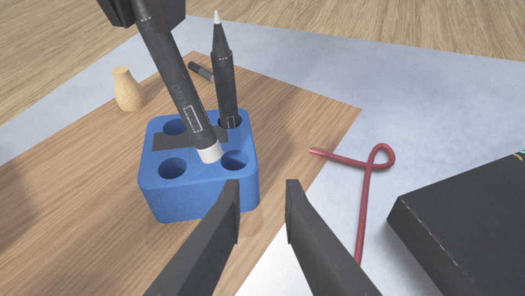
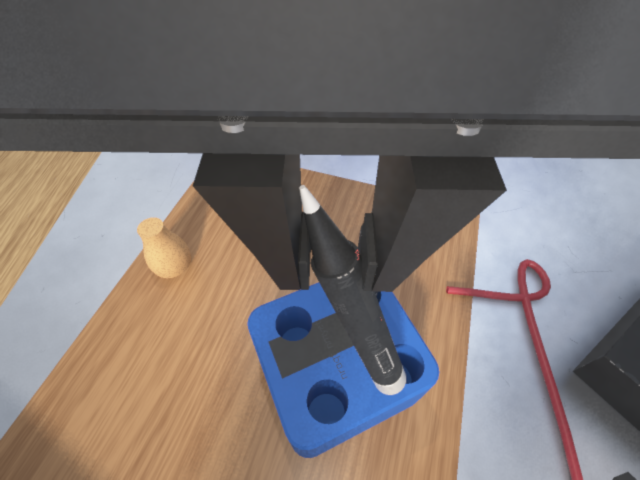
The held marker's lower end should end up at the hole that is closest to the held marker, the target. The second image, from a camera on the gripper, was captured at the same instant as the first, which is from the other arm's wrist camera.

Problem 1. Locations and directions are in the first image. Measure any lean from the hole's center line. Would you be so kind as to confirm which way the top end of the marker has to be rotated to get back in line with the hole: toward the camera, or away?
Toward
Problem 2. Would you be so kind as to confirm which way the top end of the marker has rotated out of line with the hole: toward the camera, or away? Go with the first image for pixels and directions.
Away
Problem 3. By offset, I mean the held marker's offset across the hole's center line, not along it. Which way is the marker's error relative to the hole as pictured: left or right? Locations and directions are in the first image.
Left
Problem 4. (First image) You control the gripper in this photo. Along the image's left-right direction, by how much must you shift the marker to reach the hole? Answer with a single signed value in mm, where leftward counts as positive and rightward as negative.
-13.6 mm
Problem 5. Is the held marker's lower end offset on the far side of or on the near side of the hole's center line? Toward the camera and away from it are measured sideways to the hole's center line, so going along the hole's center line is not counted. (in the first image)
Near side
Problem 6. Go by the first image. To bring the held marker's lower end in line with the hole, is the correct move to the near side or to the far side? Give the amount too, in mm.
Far side, 4.6 mm
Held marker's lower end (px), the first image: [213, 157]
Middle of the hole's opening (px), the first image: [234, 160]
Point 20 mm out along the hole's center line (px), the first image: [231, 138]
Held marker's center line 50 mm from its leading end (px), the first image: [180, 86]
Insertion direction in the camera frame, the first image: [0.02, 0.71, 0.71]
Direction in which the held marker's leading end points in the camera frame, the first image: [0.28, 0.81, 0.51]
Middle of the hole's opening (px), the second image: [404, 363]
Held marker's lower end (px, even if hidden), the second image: [390, 379]
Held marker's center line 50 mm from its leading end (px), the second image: [364, 323]
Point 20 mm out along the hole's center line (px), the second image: [413, 349]
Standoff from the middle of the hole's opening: 10.7 mm
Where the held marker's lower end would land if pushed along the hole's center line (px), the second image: [386, 385]
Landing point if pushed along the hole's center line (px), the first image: [215, 168]
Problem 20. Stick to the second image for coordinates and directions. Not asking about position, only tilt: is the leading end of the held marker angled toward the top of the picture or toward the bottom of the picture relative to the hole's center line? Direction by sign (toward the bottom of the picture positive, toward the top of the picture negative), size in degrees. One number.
+8.1
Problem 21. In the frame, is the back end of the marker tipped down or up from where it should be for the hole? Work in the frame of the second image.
up
